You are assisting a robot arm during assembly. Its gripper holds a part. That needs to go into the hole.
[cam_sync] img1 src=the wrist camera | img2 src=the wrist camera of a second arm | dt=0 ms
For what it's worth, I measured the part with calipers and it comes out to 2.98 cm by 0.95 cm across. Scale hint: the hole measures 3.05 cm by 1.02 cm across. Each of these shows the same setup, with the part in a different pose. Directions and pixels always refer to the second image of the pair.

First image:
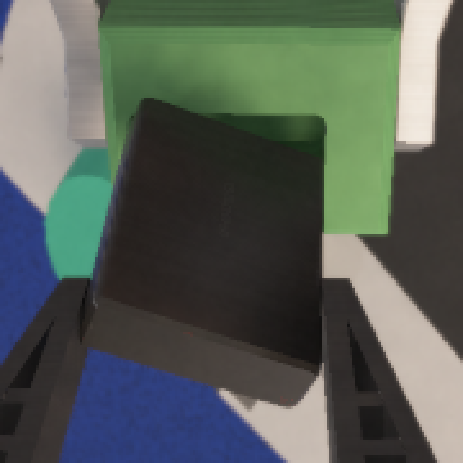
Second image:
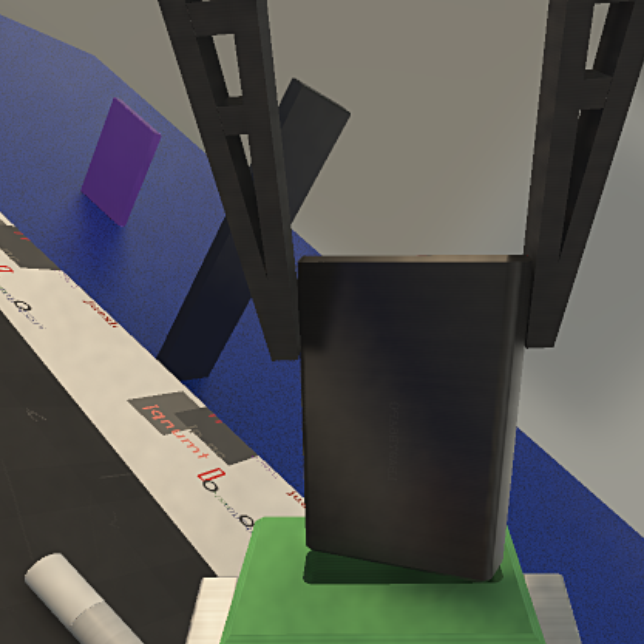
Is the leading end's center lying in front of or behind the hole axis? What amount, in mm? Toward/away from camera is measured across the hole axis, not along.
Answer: 0.3 mm in front

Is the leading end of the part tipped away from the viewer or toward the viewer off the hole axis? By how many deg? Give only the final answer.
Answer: 9° toward

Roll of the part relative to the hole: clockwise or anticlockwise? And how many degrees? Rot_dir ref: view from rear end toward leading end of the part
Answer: 23° clockwise
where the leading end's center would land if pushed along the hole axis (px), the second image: [401, 565]

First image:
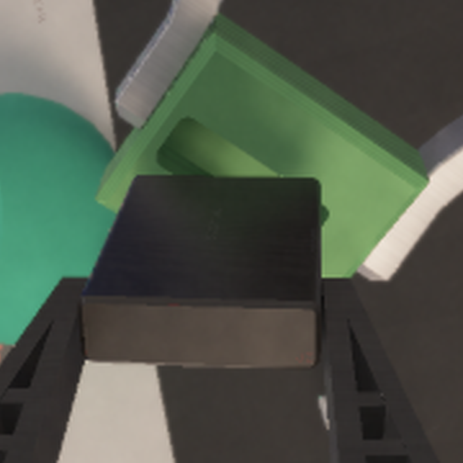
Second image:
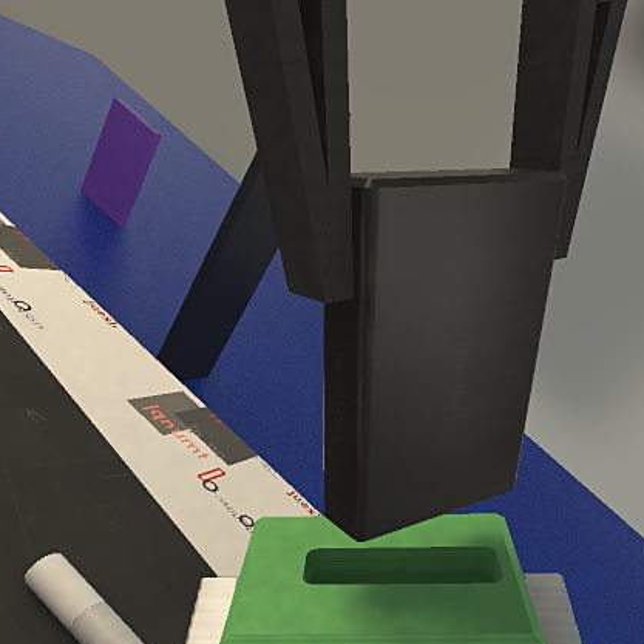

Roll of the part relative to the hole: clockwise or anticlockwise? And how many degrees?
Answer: 36° anticlockwise
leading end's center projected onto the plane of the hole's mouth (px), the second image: [421, 565]

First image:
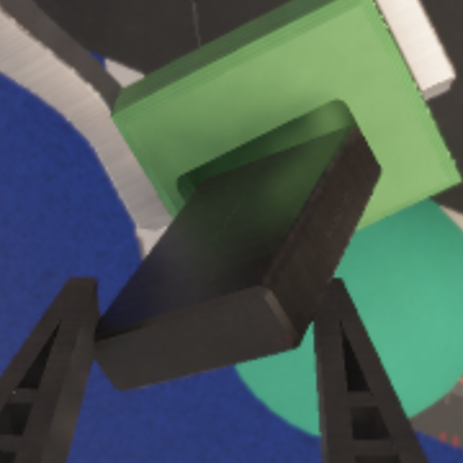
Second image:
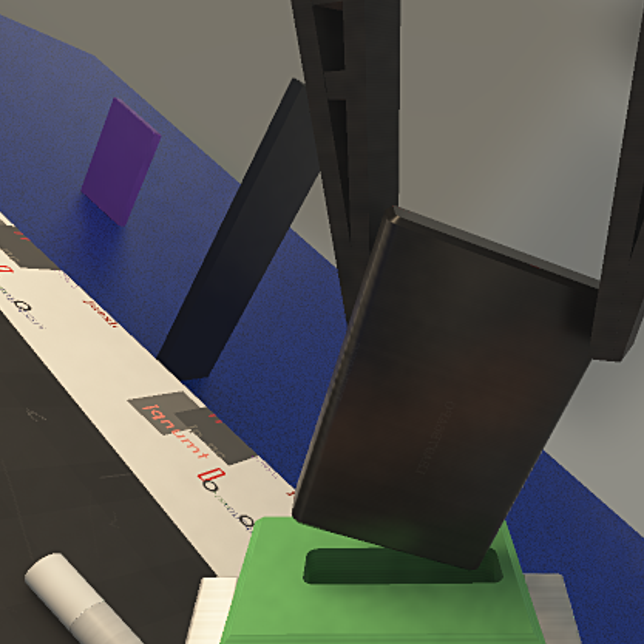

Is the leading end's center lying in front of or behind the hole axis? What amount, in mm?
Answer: 1.3 mm behind

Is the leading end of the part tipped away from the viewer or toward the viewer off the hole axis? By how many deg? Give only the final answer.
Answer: 1° away

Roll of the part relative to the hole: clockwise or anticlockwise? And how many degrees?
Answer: 2° anticlockwise
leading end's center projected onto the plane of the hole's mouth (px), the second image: [385, 560]
